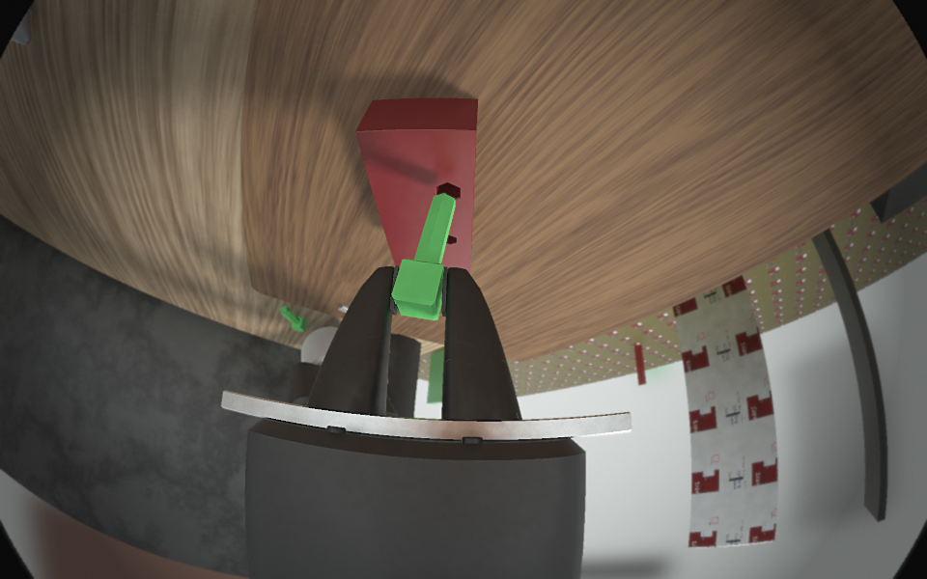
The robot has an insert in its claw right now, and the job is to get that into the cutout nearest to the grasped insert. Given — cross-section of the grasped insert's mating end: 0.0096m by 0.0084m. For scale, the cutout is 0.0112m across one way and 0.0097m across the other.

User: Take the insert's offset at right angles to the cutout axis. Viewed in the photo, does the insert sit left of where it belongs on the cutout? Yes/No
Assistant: Yes
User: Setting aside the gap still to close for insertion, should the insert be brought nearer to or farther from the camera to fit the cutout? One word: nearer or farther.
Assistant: farther
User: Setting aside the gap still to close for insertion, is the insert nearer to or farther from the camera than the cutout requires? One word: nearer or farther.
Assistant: nearer
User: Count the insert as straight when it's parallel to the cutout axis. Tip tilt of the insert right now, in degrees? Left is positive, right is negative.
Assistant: -6.1°
